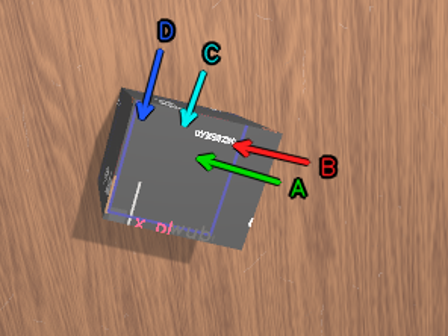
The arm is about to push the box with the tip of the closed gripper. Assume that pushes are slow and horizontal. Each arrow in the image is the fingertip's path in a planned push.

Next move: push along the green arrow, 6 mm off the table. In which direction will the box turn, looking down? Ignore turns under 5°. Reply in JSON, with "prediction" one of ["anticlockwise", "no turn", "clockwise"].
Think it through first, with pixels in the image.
The push goes from (278, 182) to (199, 158).
In the image, it goes mostly left.
The center of mass is at (175, 160). Projected to the push's height, it's at (166, 149).
The push's line passes through the center of mass.
Pushing left, through the center of mass, slides it with almost no turn.
Answer: {"prediction": "no turn"}
